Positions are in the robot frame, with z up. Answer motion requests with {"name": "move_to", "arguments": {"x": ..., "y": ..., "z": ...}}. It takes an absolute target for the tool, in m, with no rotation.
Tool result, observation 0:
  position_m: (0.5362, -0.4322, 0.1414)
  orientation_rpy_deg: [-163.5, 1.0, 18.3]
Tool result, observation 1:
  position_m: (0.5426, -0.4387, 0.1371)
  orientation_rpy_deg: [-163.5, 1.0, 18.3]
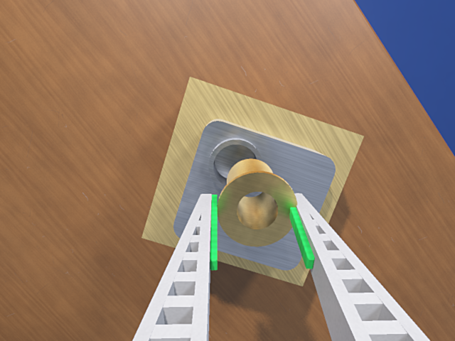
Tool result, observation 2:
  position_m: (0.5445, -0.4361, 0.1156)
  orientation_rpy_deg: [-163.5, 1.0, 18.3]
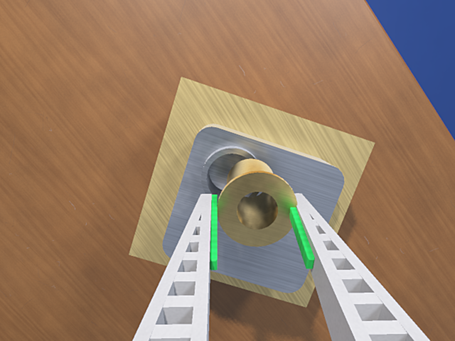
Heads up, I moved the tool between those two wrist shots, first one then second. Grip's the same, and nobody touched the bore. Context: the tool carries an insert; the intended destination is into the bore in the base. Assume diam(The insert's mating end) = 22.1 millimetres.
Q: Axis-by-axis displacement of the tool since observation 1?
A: (0.0019, 0.0026, -0.0215)
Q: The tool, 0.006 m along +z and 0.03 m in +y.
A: {"name": "move_to", "arguments": {"x": 0.5445, "y": -0.4061, "z": 0.1216}}
